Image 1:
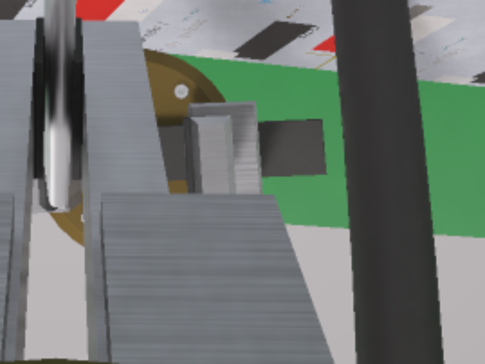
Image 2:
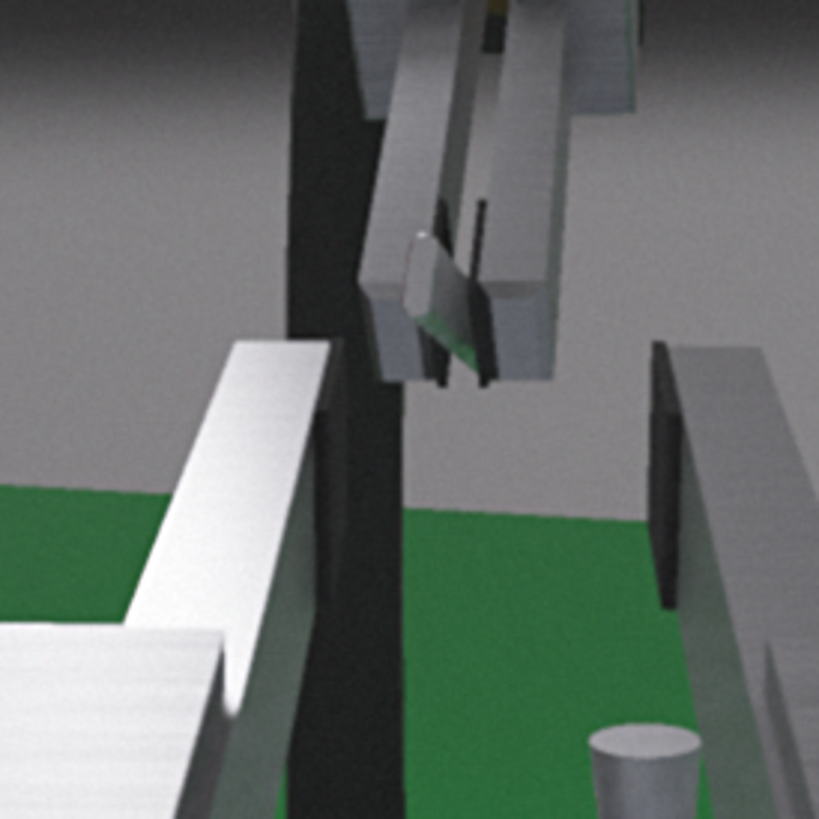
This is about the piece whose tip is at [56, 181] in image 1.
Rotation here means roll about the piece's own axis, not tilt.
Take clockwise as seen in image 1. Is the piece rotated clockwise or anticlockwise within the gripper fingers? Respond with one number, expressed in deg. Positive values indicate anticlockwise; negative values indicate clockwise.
7

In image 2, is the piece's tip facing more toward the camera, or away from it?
toward

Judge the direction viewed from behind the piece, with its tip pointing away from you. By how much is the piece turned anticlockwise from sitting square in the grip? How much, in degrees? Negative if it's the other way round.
7
